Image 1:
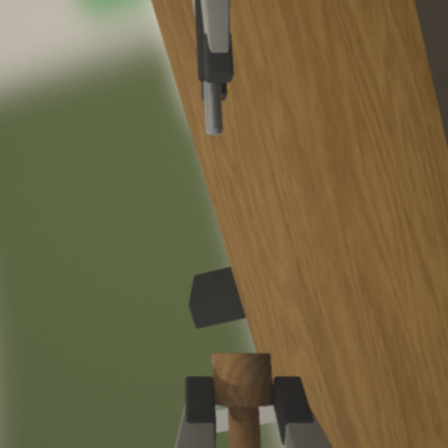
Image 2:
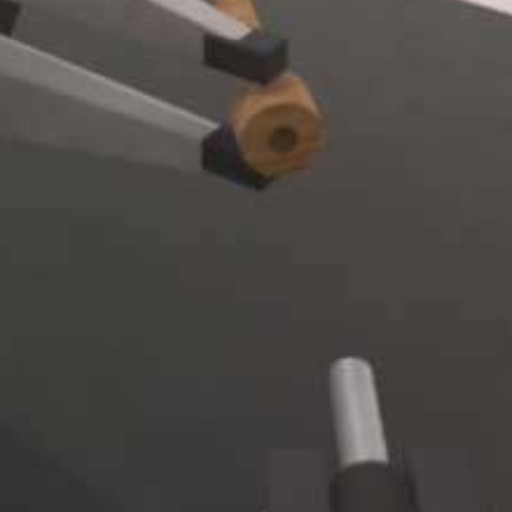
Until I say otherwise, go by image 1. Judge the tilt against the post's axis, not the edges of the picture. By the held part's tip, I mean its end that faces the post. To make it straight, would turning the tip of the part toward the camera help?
Yes

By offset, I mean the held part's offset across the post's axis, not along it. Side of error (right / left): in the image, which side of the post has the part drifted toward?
Right

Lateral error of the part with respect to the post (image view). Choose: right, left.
Right

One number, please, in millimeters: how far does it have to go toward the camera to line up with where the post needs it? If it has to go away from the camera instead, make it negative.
-4.6 mm

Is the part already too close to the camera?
Yes
